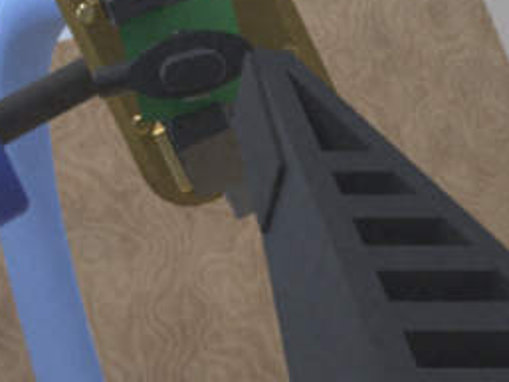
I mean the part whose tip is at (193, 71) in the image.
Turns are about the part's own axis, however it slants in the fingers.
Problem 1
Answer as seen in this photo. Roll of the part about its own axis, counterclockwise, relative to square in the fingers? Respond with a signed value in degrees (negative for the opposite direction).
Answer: -12
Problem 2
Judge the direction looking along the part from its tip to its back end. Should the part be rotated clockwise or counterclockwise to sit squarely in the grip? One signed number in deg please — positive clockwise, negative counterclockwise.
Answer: -12
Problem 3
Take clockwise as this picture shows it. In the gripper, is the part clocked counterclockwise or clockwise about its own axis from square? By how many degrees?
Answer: 12° clockwise
